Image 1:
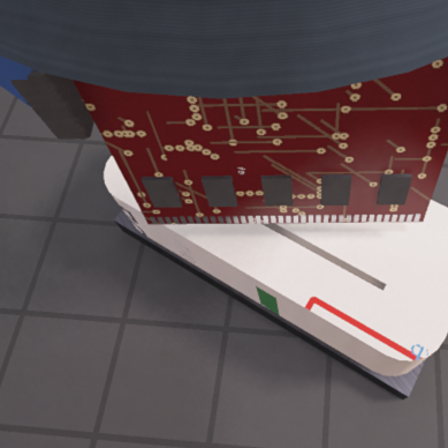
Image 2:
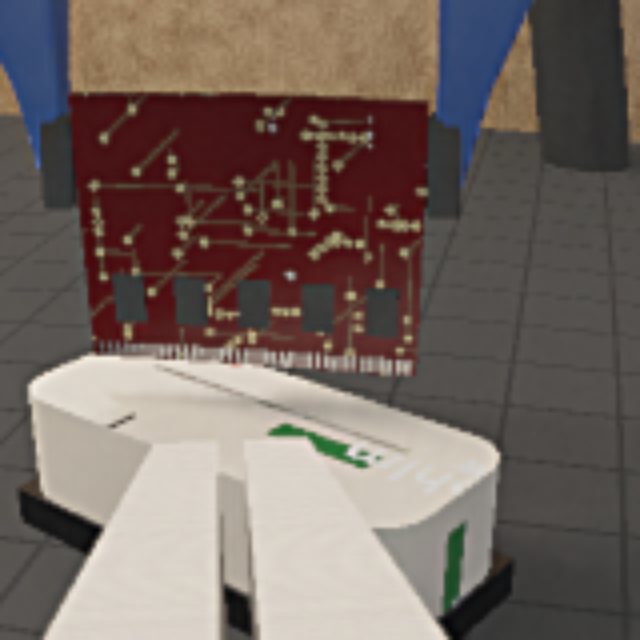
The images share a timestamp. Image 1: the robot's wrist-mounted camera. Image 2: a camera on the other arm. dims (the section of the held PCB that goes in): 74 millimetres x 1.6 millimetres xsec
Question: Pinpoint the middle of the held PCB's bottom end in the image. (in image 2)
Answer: x=252, y=363

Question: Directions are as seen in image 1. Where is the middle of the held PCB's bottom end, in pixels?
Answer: x=285, y=221

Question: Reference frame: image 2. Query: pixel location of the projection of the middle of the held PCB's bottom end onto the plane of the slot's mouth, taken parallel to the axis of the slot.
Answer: x=253, y=398

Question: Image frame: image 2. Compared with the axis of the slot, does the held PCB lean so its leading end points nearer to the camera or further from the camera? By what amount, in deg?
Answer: further, 7.2 deg

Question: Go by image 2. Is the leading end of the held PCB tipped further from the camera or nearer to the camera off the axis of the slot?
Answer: further

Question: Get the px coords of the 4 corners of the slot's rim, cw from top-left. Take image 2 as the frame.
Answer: x=156, y=368, x=162, y=365, x=408, y=449, x=403, y=453

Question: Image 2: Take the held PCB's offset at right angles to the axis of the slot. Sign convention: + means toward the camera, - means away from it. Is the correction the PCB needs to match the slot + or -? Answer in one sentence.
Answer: The correction is +.

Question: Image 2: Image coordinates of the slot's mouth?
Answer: x=273, y=405

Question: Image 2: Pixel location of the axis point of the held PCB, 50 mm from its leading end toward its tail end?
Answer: x=246, y=155

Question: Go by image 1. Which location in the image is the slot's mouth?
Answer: x=268, y=223

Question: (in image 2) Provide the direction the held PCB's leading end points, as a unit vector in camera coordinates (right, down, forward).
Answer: [0.01, 0.79, 0.61]

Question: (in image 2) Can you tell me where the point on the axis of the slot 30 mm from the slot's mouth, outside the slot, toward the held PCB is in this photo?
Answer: x=271, y=280

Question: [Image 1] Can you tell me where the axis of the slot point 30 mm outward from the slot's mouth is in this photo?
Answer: x=260, y=170

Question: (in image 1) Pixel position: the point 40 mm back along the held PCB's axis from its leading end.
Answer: x=275, y=116

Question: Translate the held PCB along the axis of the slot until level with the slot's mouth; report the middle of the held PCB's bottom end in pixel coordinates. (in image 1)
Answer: x=286, y=234

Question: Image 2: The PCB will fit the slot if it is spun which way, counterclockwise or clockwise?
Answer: clockwise

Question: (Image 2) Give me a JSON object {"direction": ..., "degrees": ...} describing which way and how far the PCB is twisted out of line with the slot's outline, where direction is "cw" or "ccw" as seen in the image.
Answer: {"direction": "ccw", "degrees": 30.5}

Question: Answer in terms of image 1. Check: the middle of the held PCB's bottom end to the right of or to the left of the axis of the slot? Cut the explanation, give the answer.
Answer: right

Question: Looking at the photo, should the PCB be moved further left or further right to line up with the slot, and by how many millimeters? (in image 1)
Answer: Further left, 4.7 mm

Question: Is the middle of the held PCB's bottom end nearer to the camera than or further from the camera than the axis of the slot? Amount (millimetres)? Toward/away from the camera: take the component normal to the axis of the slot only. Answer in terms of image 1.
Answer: nearer, 3.8 mm
